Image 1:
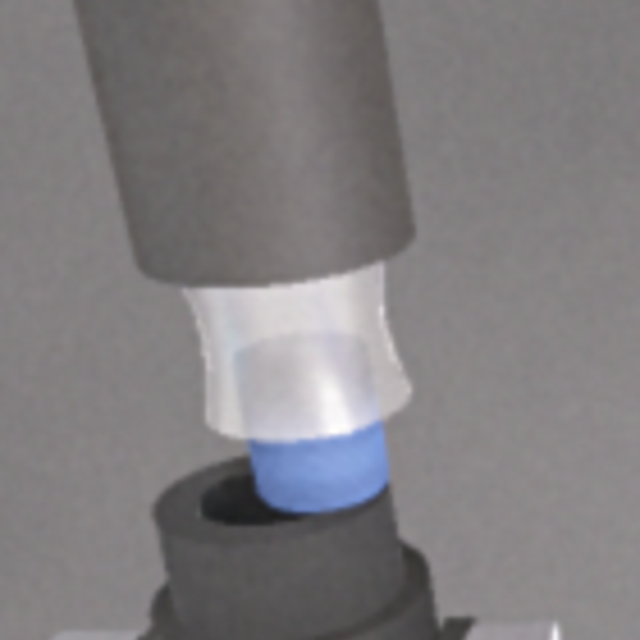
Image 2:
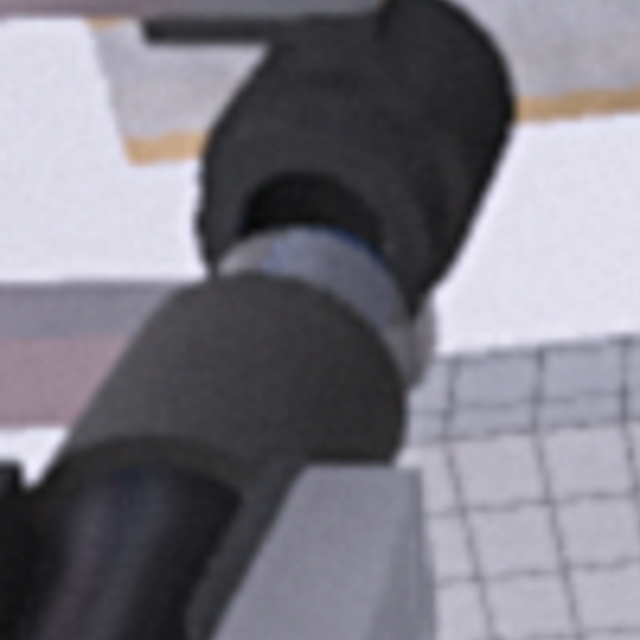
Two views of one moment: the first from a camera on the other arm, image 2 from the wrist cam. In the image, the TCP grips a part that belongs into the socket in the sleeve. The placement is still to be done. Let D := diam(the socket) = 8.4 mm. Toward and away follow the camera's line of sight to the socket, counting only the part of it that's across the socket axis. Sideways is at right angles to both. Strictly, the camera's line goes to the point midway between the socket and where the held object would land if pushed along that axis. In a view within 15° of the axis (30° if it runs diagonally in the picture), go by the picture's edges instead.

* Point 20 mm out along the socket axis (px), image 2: (222, 390)
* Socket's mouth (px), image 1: (272, 494)
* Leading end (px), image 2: (329, 287)
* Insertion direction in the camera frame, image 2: [0.01, -0.48, 0.87]
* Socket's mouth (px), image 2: (310, 239)
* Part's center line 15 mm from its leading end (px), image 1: (278, 244)
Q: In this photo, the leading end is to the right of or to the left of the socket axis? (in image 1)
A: Right
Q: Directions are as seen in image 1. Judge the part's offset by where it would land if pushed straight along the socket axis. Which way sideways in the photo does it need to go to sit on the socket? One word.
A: left
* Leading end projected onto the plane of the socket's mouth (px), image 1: (326, 488)
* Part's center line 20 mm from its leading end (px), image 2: (245, 442)
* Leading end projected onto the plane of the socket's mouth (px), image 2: (330, 286)
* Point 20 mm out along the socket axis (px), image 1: (203, 163)
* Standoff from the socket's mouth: 0.2 mm
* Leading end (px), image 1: (325, 485)
